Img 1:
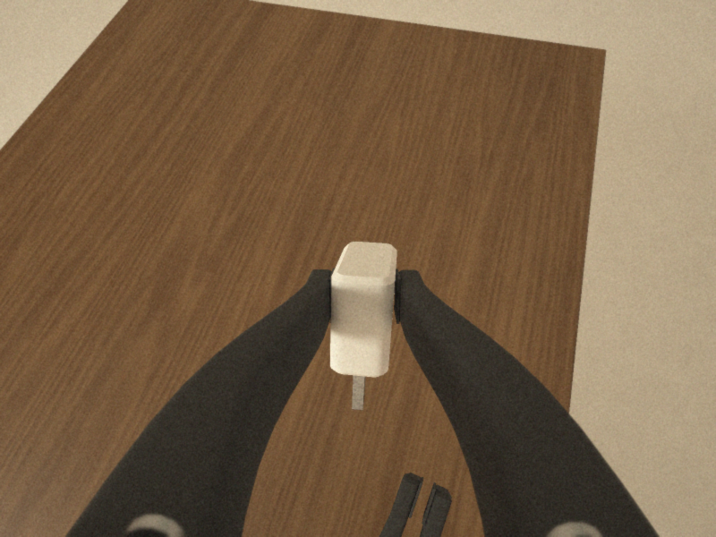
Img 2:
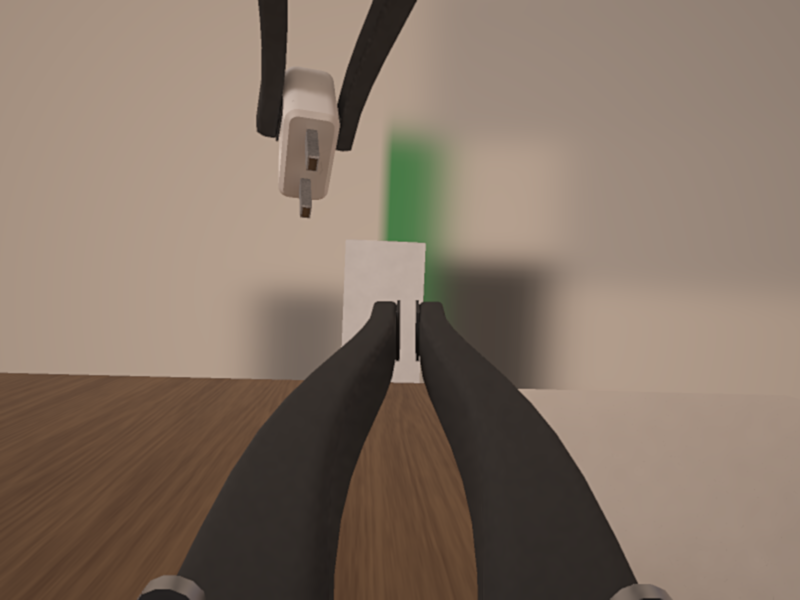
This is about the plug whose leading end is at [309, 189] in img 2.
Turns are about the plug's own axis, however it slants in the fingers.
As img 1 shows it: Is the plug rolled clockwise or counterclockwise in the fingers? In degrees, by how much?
clockwise, 5.1°
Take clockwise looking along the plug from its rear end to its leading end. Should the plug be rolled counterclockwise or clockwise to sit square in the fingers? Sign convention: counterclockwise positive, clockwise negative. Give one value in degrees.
5.1
